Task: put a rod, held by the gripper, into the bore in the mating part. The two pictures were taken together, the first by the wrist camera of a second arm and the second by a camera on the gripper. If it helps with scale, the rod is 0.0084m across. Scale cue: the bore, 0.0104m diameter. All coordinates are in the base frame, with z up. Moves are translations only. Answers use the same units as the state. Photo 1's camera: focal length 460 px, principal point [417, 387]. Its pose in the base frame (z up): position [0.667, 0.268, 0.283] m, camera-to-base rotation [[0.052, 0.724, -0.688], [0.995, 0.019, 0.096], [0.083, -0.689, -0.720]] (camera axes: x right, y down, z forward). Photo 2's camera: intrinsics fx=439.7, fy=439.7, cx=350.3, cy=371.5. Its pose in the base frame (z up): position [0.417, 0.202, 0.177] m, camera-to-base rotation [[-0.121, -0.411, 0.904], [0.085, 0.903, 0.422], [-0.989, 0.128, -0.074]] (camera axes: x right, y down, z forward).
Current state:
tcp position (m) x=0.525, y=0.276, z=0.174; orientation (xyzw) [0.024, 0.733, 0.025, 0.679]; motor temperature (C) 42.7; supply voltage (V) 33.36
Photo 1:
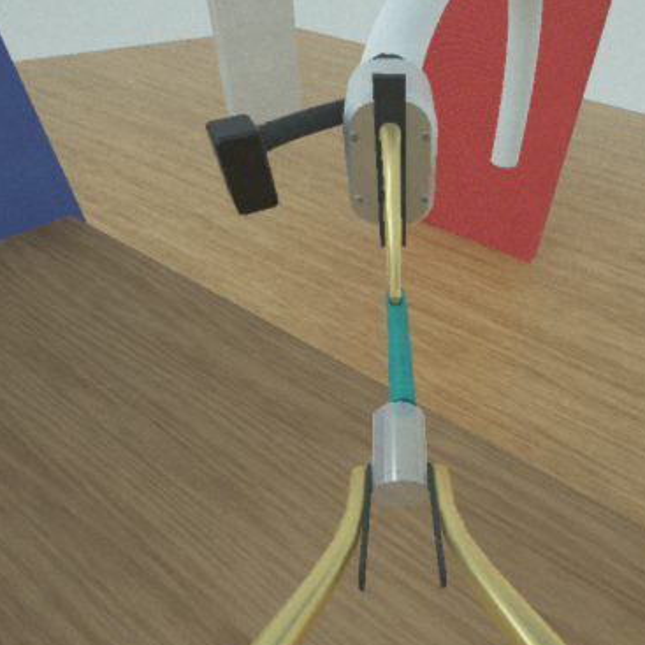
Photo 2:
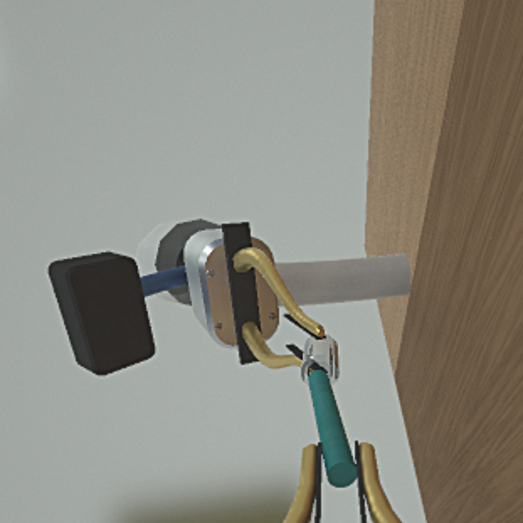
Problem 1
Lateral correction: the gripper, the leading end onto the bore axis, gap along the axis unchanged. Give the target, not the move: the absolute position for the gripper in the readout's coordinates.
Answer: x=0.525, y=0.274, z=0.173
